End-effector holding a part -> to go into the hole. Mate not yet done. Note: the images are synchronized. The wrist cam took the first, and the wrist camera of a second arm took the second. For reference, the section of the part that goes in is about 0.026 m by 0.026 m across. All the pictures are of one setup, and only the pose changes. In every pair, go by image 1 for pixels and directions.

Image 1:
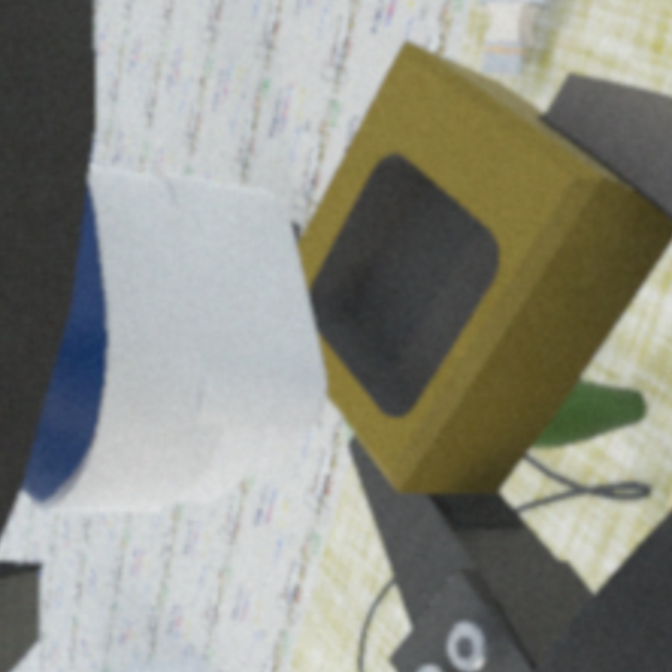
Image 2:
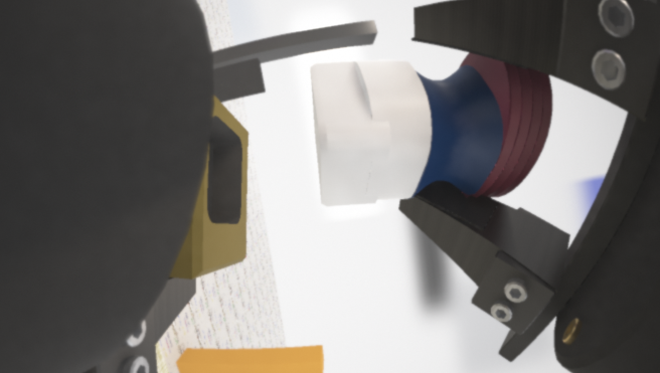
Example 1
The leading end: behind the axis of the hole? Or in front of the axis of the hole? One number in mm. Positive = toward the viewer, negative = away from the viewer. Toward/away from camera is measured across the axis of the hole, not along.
4.9
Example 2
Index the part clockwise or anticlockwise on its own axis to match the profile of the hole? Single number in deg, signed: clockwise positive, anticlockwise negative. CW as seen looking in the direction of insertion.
-26.8
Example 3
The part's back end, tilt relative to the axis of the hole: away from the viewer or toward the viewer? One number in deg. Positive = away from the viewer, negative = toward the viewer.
5.2
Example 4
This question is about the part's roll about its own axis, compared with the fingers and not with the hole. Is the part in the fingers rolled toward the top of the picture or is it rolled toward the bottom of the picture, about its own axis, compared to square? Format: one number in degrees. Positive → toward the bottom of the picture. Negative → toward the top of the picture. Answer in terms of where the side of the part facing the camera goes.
-20.6
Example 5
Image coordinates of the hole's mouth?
(393, 281)
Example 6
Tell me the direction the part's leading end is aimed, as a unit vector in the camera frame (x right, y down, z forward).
[0.86, 0.02, 0.50]

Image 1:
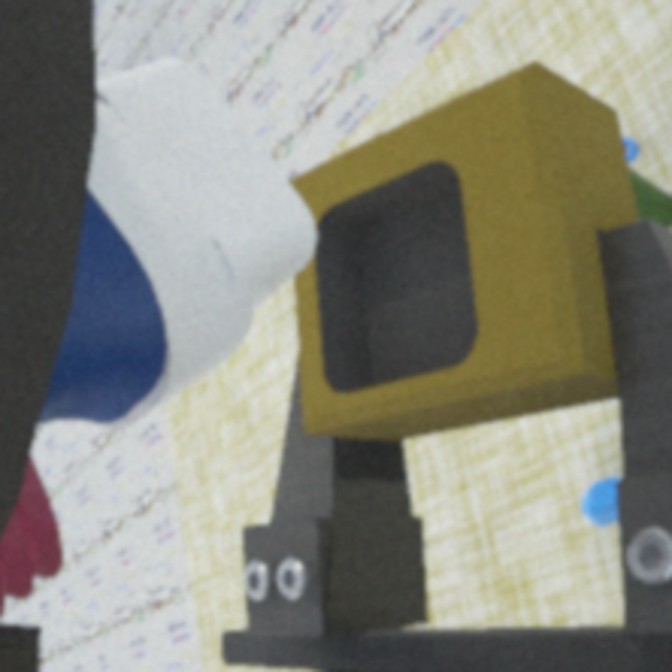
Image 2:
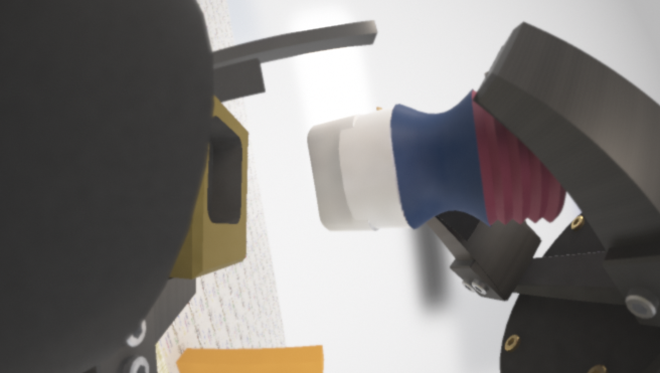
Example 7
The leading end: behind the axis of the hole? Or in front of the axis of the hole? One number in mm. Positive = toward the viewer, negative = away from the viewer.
-1.7
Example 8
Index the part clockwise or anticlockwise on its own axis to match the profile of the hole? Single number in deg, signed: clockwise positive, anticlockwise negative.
13.3
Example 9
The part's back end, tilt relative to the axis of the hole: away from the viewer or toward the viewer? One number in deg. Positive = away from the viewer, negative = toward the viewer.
-14.1
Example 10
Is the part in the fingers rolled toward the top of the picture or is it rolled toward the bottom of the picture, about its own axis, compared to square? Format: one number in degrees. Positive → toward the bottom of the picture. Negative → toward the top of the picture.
-20.7
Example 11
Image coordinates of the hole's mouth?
(388, 279)
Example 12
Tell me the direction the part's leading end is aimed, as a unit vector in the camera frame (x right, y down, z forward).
[0.65, -0.50, 0.57]

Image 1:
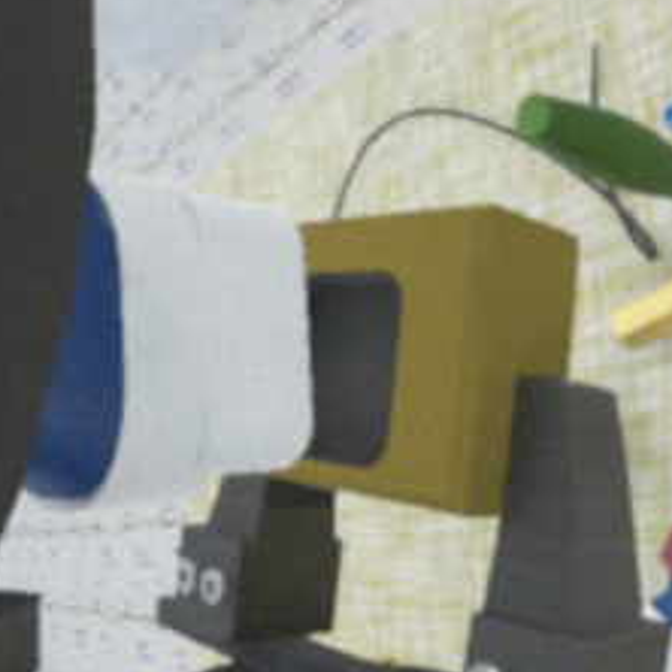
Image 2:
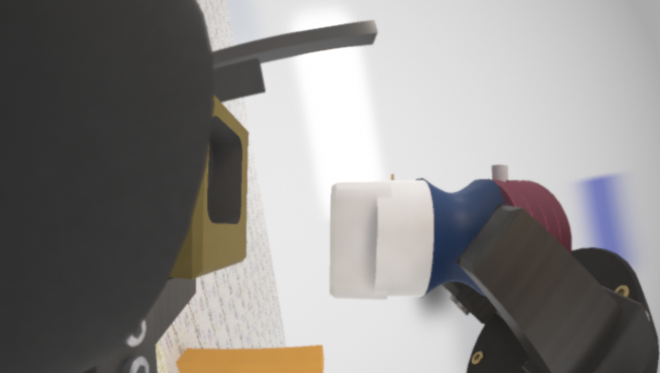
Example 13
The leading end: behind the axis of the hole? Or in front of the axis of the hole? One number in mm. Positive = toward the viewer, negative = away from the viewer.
15.6
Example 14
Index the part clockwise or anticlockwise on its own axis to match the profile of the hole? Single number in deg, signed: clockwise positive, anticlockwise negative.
7.3
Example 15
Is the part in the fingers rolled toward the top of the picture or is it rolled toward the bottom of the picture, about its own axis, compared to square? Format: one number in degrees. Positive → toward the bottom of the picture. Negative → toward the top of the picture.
0.0
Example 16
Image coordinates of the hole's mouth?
(326, 366)
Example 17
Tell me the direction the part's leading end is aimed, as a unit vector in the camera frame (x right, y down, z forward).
[0.80, -0.05, 0.60]

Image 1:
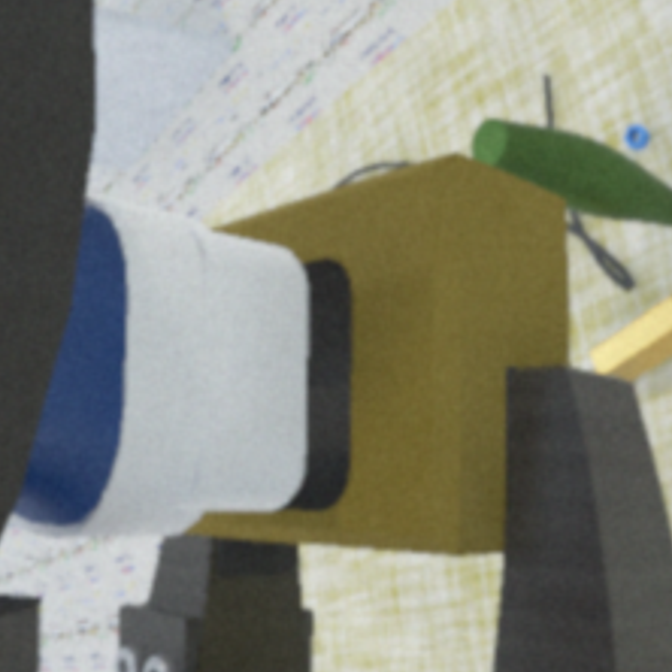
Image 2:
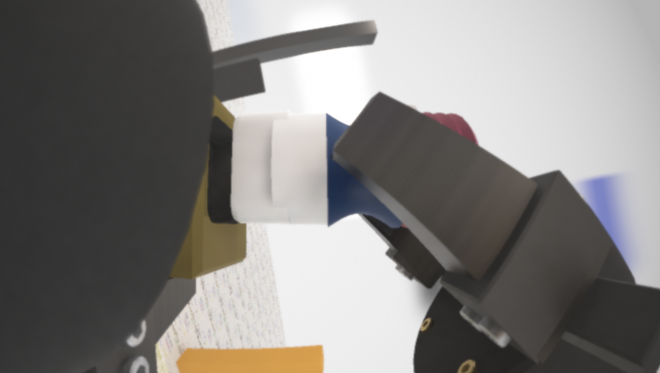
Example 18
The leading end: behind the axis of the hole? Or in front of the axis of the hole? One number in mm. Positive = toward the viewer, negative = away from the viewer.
0.0
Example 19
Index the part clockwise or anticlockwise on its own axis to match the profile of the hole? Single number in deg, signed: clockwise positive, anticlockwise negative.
0.0
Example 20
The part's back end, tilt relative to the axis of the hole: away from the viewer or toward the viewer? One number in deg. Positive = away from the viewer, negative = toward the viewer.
0.0
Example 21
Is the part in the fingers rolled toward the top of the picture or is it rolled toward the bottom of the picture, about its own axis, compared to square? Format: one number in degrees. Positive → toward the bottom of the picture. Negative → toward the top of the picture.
0.0
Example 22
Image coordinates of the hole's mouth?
(266, 388)
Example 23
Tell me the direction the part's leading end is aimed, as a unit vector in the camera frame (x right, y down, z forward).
[0.78, 0.03, 0.62]

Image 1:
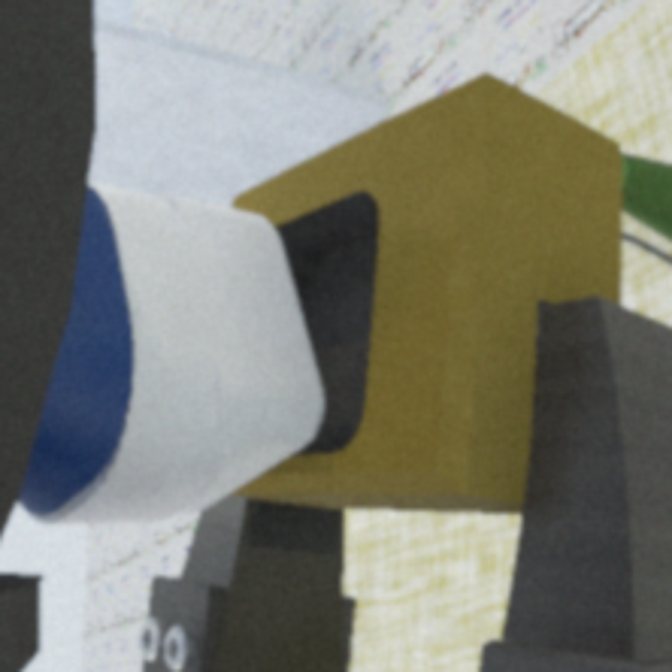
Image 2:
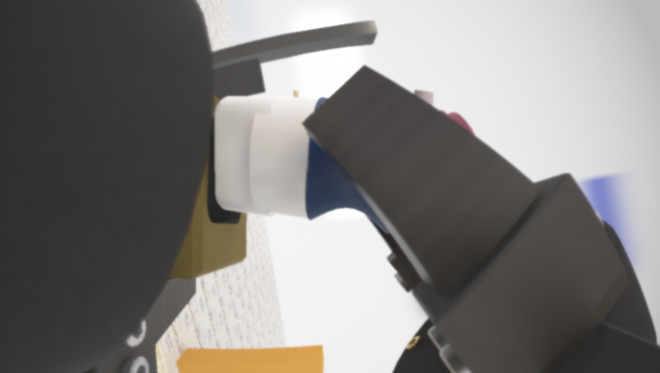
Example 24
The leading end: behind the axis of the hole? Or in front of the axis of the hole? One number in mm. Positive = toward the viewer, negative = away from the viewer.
-4.6
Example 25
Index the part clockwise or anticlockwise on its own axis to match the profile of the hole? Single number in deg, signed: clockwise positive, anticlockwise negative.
22.0
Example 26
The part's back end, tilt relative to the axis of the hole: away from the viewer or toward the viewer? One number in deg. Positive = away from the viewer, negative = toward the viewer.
-9.6
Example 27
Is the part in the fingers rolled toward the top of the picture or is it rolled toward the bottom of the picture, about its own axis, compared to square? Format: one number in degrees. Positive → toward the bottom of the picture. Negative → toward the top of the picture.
-22.0
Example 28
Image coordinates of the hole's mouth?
(295, 330)
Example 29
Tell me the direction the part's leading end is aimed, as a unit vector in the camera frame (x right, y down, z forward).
[0.78, 0.03, 0.62]
